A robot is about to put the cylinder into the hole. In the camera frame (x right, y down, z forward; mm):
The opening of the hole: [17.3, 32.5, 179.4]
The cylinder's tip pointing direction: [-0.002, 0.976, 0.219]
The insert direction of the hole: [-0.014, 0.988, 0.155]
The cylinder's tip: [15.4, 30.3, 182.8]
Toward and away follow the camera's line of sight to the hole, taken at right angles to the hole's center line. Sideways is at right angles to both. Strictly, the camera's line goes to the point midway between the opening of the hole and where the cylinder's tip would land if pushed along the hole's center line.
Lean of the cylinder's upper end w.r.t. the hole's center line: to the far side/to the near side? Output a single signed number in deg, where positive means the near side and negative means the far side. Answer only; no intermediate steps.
4

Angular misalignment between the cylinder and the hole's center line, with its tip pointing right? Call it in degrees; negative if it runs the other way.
0

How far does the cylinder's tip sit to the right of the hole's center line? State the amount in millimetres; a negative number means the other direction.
-2.3

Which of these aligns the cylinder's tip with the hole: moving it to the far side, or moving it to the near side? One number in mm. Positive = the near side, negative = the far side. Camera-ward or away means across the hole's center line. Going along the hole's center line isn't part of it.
3.4
